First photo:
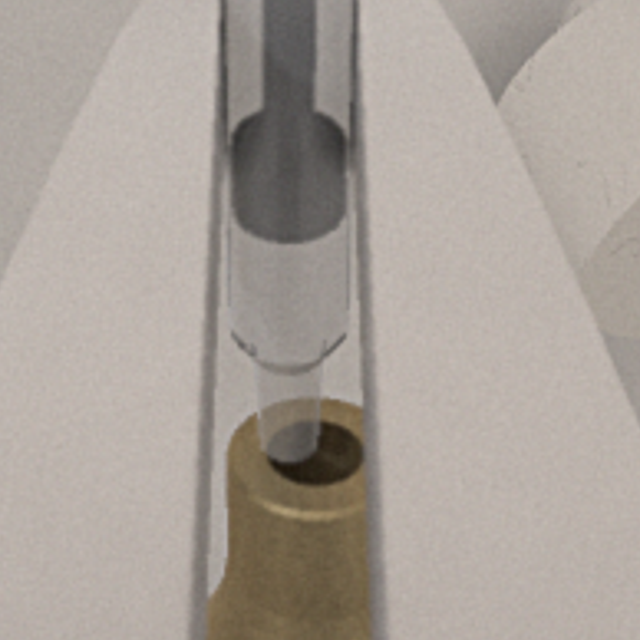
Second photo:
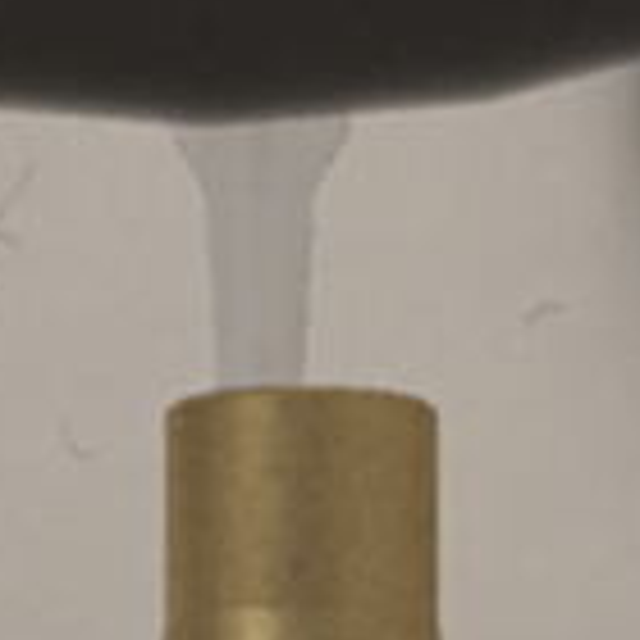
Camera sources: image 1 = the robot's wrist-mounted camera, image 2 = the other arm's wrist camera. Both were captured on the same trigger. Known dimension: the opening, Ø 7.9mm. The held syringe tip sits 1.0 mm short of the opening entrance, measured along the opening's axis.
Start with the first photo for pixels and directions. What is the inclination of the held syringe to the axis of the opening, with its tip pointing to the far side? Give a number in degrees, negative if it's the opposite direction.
6.2
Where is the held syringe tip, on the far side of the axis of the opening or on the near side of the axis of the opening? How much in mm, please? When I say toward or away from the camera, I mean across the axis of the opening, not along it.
0 mm
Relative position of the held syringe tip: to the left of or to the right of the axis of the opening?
Left
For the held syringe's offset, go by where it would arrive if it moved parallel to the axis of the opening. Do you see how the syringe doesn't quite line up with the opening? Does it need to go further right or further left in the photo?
It needs to go further right.
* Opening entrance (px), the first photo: (315, 452)
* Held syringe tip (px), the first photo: (288, 440)
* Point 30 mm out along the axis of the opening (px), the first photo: (319, 137)
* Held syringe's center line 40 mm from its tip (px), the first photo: (289, 38)
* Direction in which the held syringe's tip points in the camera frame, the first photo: [0.02, 0.82, 0.58]
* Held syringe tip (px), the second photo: (260, 389)
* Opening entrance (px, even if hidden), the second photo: (301, 407)
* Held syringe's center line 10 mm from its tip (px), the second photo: (259, 196)
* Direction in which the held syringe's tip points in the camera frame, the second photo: [0.00, 0.99, 0.11]
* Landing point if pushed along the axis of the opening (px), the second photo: (260, 408)
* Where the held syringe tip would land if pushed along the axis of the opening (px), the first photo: (288, 449)
